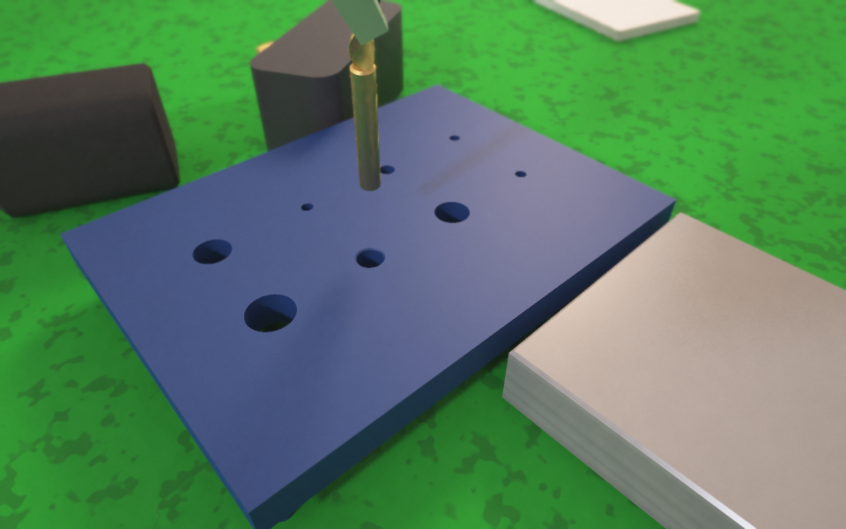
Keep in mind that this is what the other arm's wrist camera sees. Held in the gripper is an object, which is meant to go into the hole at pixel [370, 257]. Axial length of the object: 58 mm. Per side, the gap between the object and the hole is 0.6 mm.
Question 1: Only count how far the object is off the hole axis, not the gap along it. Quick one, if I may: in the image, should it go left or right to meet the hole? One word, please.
left
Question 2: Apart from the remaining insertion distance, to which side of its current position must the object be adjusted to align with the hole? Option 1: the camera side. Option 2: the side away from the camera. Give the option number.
1
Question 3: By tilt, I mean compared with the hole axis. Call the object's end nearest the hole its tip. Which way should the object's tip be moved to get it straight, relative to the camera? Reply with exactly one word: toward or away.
toward
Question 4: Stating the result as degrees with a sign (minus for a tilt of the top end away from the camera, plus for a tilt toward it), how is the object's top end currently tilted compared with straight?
+10°
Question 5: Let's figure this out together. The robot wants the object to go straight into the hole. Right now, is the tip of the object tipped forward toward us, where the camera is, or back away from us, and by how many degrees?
Back away from us, 10 degrees.
